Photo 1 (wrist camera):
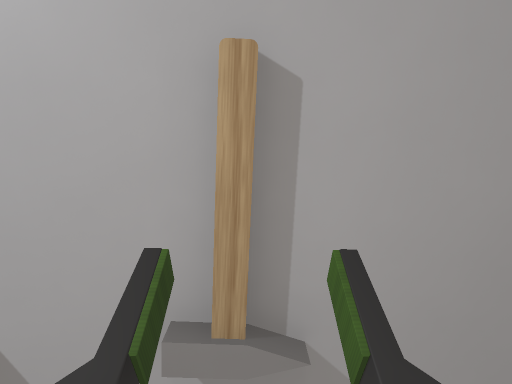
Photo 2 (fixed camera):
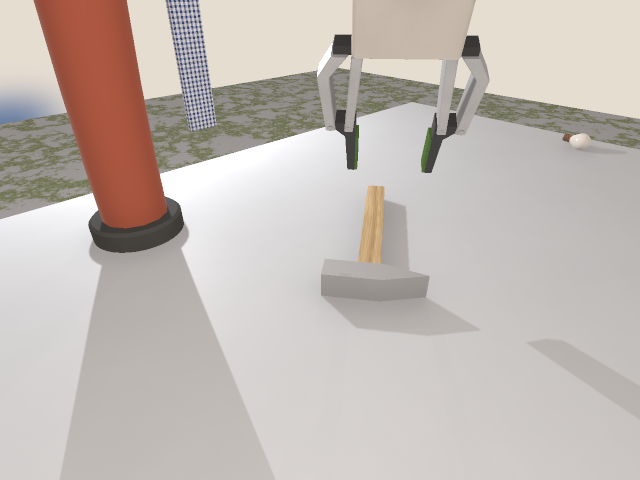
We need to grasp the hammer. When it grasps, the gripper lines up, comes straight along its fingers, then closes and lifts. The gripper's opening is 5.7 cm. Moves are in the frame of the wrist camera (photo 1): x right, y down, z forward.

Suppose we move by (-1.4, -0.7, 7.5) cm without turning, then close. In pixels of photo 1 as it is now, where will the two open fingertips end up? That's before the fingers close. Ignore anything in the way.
(181, 224) and (278, 225)

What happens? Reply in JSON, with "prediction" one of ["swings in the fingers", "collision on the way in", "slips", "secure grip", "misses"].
{"prediction": "secure grip"}

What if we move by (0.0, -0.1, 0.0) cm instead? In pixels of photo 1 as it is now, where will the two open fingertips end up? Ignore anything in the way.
(171, 261) and (329, 262)

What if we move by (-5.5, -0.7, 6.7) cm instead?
(104, 225) and (205, 226)
